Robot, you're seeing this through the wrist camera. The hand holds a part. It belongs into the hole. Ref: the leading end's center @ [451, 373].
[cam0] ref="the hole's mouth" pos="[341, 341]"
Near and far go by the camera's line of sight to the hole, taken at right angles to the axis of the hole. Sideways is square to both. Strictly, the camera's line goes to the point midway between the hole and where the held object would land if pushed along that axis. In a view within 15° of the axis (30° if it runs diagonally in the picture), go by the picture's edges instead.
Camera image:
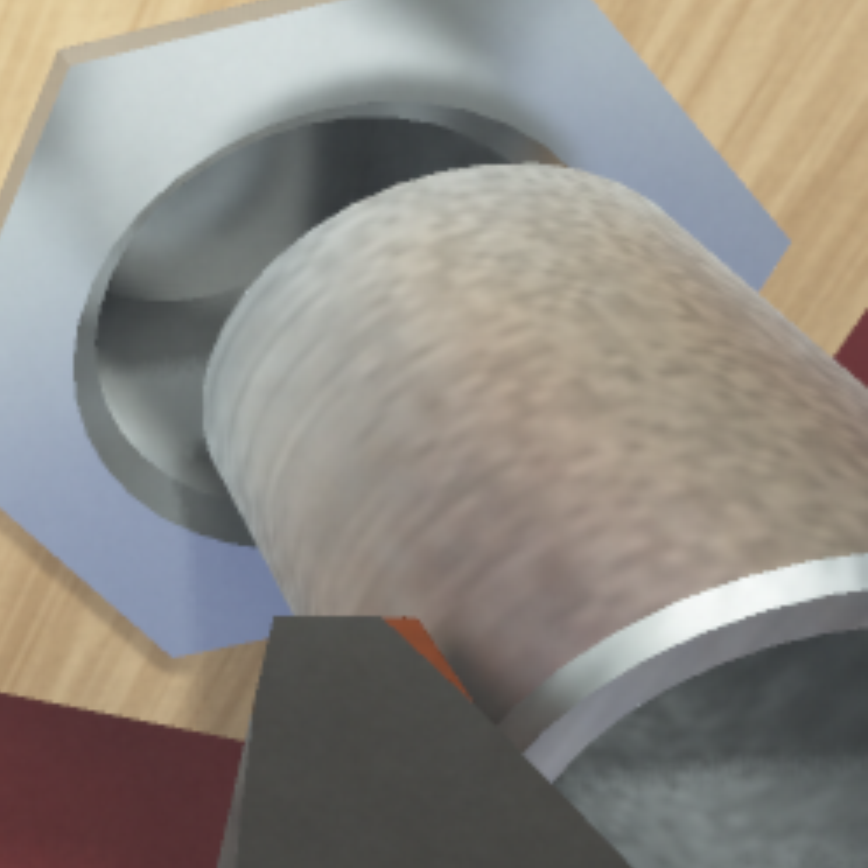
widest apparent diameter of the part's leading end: 524 px
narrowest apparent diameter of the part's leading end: 365 px
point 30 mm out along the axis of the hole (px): [643, 730]
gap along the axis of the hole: 0.0053 m
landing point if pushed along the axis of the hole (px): [407, 322]
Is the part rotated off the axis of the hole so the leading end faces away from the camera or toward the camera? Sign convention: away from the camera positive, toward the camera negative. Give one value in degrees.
-3
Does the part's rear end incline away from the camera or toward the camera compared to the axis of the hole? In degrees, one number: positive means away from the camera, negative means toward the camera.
3
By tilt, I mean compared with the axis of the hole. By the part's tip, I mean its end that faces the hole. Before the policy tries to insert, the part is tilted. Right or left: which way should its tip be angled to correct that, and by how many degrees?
Left, 2 degrees
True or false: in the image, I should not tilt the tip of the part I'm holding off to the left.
False
